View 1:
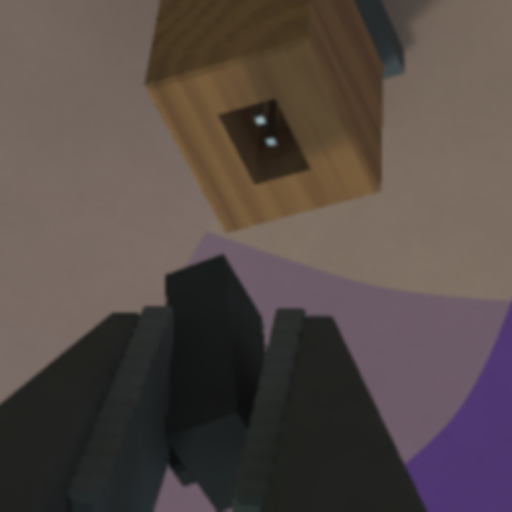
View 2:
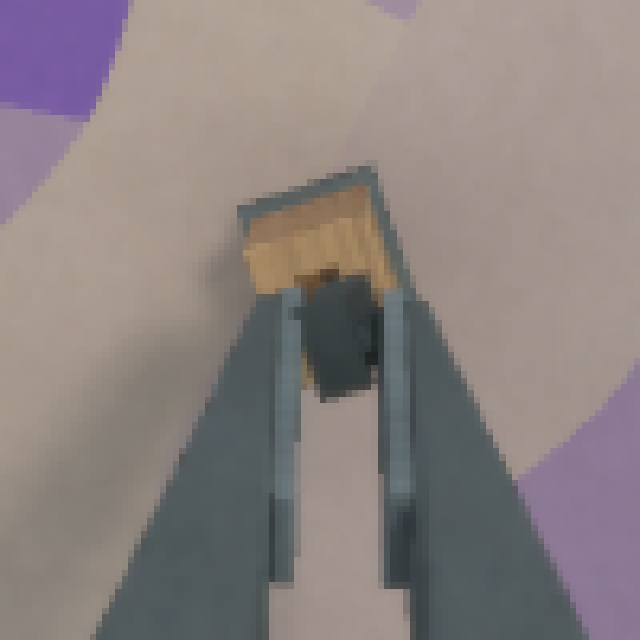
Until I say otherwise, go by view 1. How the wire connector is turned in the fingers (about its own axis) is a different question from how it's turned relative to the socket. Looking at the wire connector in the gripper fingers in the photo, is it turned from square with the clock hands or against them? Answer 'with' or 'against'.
against
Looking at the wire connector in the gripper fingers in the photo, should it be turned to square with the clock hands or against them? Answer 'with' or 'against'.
with
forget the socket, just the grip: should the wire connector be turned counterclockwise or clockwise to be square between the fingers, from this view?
clockwise
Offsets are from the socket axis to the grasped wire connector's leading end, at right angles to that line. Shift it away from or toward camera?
Toward
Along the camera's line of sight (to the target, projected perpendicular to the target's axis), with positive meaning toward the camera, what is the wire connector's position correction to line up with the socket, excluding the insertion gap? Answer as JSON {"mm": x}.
{"mm": 4}
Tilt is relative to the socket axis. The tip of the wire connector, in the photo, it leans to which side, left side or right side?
left
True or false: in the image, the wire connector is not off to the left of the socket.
False
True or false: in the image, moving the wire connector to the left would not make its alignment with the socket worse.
False
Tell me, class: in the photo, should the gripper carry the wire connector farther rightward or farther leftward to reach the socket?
It should carry it farther rightward.
